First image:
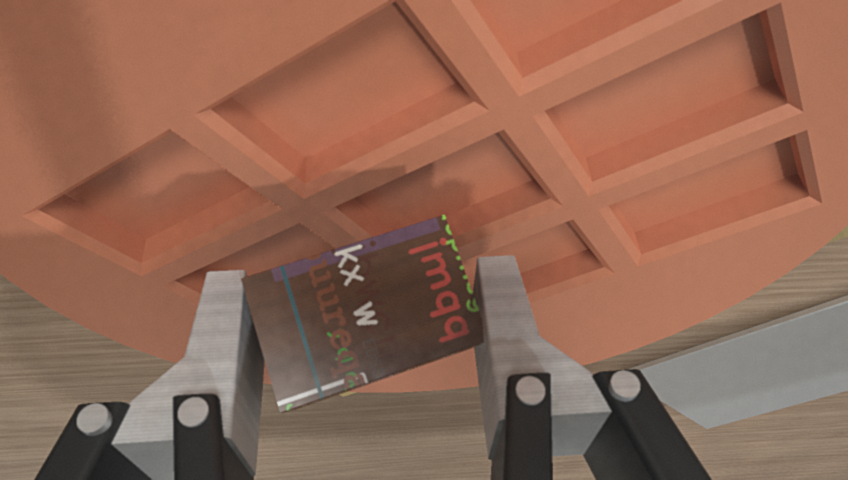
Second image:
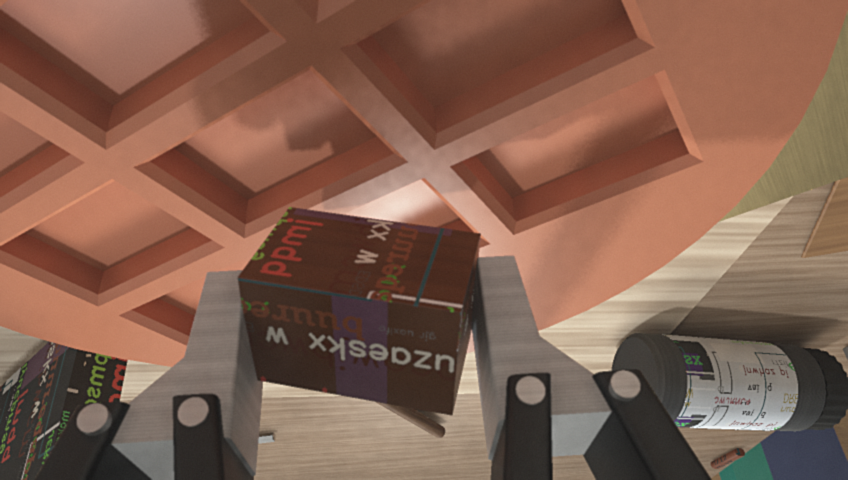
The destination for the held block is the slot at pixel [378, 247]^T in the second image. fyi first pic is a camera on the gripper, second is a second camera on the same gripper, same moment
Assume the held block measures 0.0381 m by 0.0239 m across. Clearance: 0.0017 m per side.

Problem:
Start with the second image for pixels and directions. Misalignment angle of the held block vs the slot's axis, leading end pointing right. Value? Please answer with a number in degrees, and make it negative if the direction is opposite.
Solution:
16
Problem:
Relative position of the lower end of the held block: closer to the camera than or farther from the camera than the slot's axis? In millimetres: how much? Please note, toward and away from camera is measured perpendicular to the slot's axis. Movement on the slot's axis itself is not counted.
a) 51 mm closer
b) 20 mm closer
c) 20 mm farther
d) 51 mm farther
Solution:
b
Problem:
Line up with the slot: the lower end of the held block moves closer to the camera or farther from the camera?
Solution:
farther
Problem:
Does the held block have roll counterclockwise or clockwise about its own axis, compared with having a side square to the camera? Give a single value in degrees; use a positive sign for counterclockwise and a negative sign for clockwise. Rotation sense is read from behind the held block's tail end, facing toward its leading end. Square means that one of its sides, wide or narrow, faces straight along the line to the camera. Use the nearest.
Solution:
19
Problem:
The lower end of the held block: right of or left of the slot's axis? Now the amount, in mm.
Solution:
1 mm right
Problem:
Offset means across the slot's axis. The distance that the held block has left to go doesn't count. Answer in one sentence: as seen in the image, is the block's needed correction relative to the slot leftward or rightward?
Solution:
Its needed correction is leftward.
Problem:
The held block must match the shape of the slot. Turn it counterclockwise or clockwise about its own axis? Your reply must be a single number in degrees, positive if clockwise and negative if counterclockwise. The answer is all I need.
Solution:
-32
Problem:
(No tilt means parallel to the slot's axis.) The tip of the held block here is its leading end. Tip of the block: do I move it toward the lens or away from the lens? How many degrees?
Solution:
Toward the lens, 22°
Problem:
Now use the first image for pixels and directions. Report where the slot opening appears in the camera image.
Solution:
(344, 112)
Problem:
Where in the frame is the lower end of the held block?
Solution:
(346, 258)
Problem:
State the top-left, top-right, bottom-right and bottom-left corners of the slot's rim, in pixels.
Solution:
(209, 116), (396, 8), (475, 109), (305, 190)
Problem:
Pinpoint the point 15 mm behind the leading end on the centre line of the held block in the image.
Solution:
(370, 331)
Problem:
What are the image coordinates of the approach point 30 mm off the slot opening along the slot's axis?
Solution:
(344, 244)
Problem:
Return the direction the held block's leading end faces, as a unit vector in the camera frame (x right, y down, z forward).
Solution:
[-0.32, -0.93, 0.18]
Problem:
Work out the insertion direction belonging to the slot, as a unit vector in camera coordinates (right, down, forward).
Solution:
[-0.07, -0.82, 0.56]
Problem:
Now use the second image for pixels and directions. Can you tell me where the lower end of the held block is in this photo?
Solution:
(383, 269)
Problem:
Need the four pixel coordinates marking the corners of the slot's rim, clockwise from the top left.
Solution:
(274, 251), (421, 186), (479, 243), (343, 296)
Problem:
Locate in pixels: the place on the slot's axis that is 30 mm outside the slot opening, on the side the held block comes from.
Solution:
(382, 360)
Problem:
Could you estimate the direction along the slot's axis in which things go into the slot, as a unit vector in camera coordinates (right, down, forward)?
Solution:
[-0.07, -0.82, 0.57]
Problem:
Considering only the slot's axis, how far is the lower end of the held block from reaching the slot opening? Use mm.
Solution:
19 mm
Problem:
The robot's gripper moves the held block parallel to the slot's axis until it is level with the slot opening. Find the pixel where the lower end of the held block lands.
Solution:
(380, 194)
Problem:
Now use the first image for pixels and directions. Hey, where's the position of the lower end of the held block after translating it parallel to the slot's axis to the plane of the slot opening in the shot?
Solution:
(346, 182)
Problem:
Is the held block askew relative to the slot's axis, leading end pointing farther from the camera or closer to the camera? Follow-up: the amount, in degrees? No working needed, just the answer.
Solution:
21° closer
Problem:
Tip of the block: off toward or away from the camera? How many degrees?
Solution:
Toward, 21°
